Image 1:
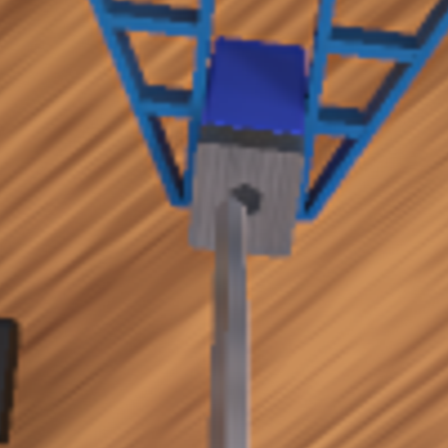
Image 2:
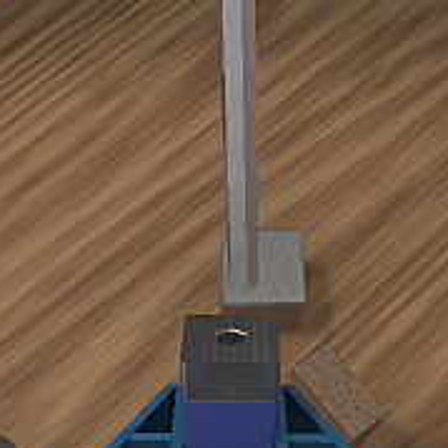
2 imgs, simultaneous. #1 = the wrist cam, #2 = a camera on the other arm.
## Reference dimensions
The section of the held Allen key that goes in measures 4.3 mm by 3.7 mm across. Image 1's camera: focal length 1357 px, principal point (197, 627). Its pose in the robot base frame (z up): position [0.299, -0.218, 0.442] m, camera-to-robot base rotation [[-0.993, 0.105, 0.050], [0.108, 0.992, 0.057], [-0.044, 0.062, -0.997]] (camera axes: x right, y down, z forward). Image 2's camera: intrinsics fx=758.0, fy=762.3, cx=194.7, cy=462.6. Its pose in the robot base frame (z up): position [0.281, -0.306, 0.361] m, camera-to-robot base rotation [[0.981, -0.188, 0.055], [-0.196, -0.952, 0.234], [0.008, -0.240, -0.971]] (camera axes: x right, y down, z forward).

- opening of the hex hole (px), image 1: (244, 202)
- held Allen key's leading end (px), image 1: (231, 212)
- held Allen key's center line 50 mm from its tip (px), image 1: (228, 441)
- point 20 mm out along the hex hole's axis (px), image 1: (238, 274)
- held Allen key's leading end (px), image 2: (243, 285)
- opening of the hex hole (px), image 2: (230, 337)
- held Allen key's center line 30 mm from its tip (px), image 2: (237, 34)
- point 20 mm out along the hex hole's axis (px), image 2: (232, 199)
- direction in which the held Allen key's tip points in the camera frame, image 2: [0.06, 0.80, 0.60]
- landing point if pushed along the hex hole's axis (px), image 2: (241, 346)
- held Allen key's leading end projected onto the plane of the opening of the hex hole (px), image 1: (234, 180)

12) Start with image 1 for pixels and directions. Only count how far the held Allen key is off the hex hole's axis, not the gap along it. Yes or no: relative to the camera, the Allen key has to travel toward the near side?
No

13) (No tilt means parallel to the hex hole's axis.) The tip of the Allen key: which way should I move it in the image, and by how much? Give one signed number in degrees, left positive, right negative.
-2°

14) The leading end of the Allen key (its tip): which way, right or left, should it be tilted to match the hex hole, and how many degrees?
Right, 2°

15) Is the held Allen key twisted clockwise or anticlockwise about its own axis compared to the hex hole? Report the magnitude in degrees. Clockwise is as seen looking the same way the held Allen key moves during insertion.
Hard to tell from this view: probably between 14° clockwise and 20° anticlockwise. A closer look or another angle would help.
